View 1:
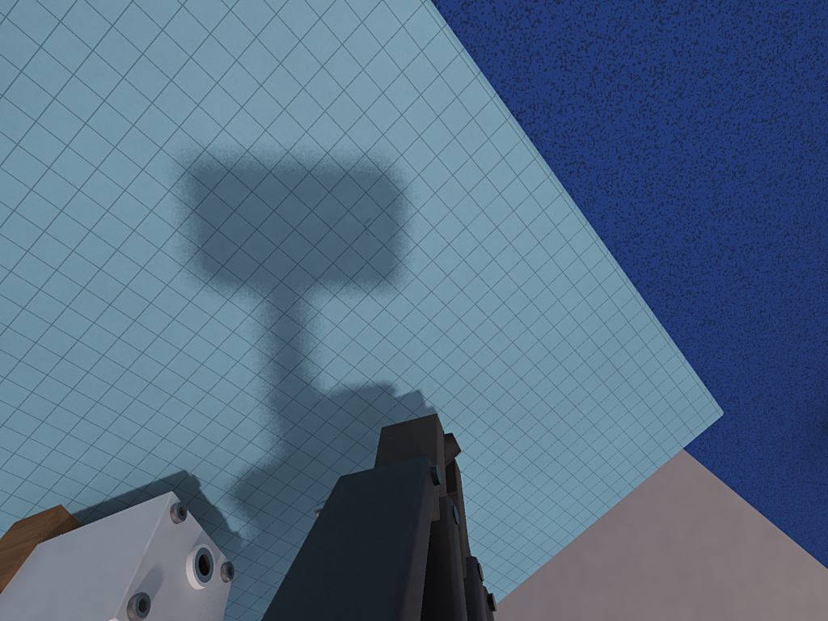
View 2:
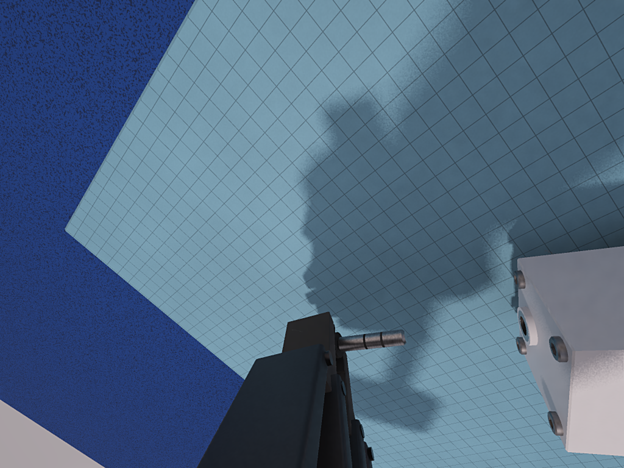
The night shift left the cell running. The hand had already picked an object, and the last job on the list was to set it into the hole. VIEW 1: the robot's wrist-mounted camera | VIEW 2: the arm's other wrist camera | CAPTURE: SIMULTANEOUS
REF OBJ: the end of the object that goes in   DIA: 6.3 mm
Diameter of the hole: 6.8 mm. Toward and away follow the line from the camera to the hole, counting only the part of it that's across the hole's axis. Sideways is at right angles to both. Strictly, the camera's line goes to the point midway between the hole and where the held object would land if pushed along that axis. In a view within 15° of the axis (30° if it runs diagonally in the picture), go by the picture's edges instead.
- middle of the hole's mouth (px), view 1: (204, 564)
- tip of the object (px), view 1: (317, 514)
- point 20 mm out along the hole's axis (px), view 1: (259, 541)
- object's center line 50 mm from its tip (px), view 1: (445, 448)
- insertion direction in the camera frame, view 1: [-0.93, 0.36, -0.07]
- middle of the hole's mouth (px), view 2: (523, 325)
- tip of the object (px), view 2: (405, 336)
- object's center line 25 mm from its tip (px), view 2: (349, 343)
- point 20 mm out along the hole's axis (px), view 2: (463, 328)
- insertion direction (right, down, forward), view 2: [0.93, -0.16, -0.34]
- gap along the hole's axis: 42 mm
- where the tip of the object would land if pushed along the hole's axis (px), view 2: (524, 331)
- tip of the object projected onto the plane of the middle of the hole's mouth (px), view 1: (200, 563)
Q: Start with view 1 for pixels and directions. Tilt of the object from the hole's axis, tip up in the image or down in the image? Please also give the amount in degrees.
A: down, 5°
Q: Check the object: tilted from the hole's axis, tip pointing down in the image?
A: yes
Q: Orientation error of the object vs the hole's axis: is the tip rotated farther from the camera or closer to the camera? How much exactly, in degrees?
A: farther, 4°
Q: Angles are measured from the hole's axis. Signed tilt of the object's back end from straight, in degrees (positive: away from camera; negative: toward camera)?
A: -4°
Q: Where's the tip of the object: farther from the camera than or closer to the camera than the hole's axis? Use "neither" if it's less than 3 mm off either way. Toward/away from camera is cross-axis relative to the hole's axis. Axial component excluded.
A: neither
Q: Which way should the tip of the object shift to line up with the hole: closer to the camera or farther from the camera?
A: farther
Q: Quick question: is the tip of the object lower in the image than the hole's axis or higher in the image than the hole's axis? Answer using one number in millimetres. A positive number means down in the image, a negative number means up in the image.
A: -1
